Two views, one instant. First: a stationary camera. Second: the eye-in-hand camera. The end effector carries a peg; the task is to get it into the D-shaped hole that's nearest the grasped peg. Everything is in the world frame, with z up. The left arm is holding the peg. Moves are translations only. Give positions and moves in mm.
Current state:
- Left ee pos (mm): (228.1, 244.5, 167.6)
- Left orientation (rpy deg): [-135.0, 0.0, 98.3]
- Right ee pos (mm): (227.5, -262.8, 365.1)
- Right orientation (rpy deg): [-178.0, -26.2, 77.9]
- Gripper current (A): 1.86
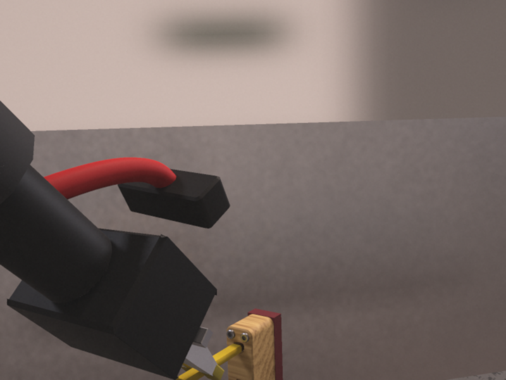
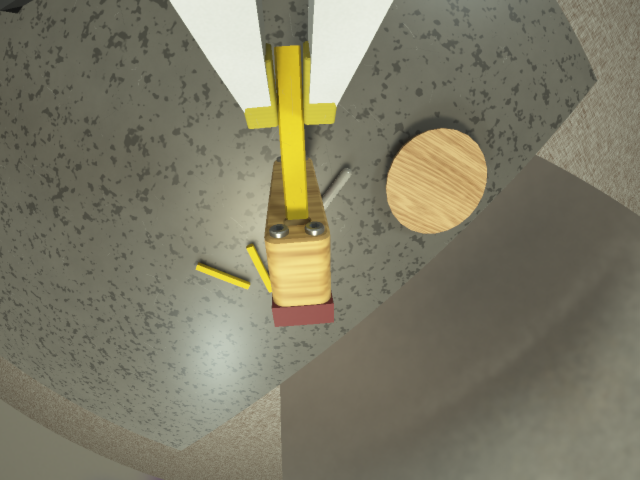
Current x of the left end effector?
228.1
